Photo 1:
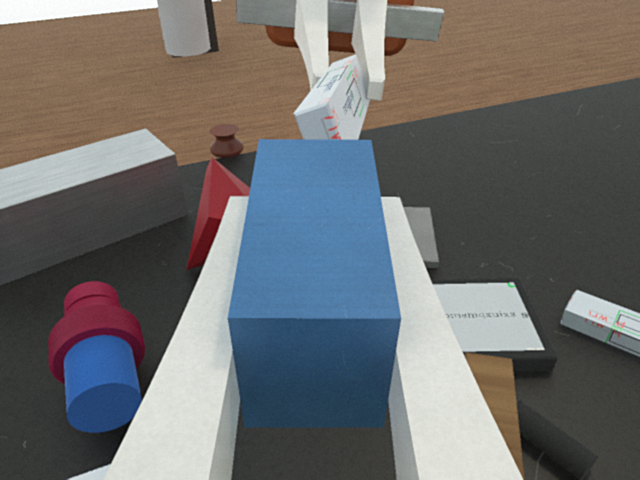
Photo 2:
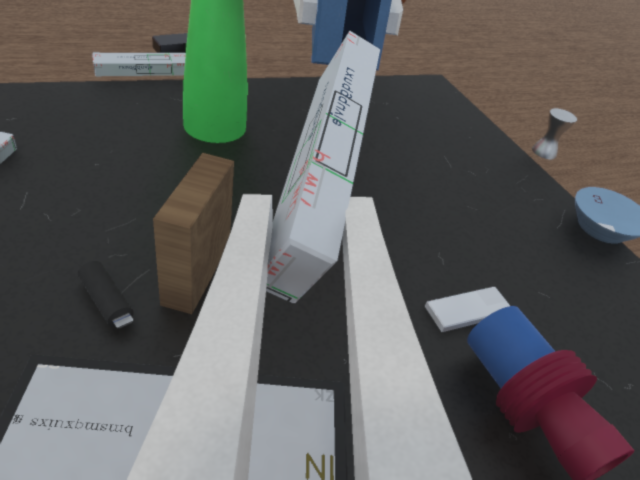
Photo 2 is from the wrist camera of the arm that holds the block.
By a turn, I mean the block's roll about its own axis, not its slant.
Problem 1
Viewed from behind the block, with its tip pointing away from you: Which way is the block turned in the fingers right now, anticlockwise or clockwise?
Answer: Clockwise
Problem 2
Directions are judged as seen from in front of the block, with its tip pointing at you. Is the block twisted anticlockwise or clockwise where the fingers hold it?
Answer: Anticlockwise
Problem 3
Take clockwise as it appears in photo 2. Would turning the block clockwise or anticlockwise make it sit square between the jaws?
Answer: Anticlockwise
